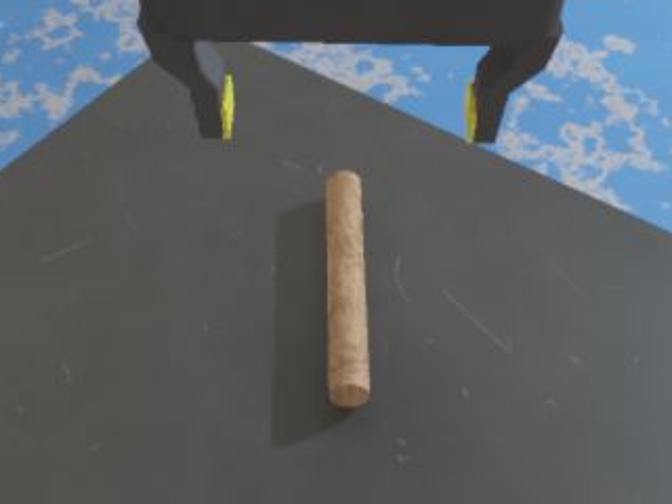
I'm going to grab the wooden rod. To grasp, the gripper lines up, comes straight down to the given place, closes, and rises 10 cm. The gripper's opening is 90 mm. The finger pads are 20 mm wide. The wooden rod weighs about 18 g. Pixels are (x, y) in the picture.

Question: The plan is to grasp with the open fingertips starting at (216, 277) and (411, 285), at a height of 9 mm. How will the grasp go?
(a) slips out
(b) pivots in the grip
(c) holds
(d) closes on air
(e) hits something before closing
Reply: c
